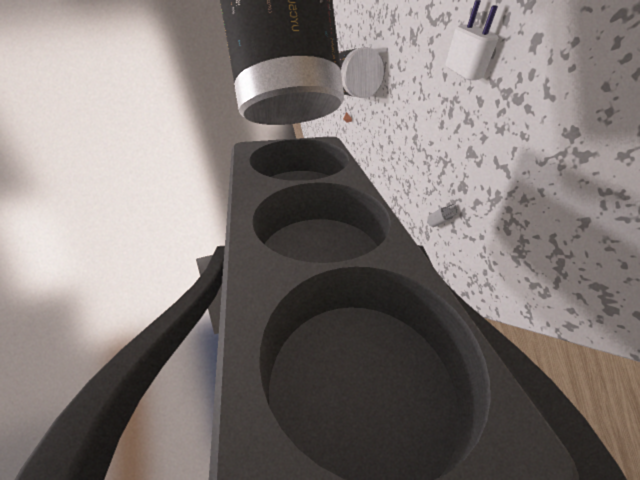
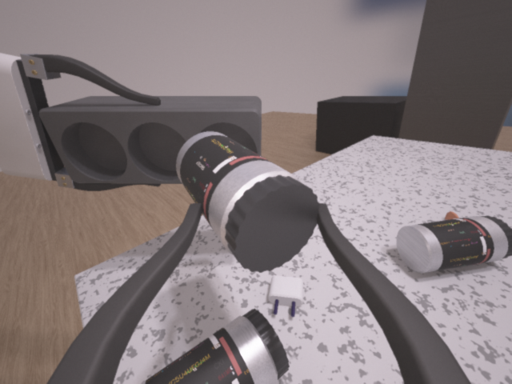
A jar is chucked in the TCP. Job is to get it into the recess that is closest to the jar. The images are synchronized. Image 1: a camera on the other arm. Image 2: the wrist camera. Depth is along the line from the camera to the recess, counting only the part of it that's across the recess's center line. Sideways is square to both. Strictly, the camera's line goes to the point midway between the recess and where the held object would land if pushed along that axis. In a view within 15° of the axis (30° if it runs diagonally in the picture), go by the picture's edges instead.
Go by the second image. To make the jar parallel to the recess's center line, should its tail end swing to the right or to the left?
left

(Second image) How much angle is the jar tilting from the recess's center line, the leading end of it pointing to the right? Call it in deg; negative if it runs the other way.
-27

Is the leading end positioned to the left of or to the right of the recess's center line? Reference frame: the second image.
left

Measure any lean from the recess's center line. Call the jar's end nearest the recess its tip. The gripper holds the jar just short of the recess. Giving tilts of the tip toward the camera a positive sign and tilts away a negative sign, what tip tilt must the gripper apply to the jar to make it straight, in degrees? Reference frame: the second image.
+17°
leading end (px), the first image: (292, 111)
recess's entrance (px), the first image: (299, 157)
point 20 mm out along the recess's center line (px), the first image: (298, 126)
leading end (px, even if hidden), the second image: (208, 163)
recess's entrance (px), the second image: (225, 154)
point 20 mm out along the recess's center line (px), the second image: (222, 162)
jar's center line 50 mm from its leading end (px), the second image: (232, 185)
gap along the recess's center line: 31.9 mm
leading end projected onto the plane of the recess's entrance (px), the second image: (215, 150)
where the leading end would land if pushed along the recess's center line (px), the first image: (295, 164)

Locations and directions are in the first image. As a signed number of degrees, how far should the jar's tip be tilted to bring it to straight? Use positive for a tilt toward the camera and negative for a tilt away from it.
-32°

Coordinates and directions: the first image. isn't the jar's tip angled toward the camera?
yes
